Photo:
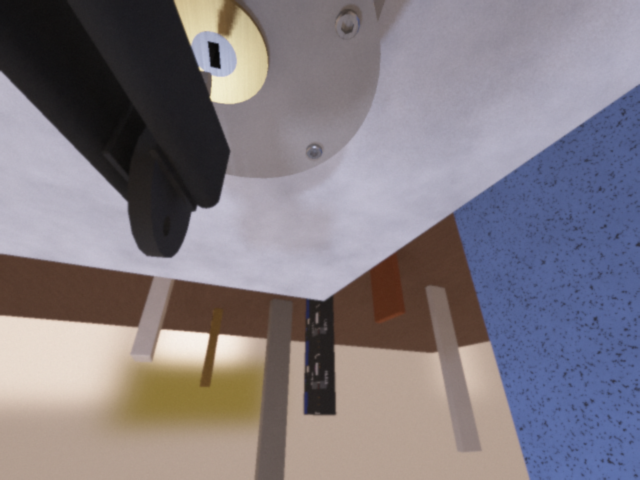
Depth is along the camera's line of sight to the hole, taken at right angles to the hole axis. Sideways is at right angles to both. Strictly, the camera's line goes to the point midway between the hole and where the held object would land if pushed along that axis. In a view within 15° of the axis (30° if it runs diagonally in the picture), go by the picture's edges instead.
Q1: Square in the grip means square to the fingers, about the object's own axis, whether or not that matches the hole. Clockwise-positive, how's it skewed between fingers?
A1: +13°
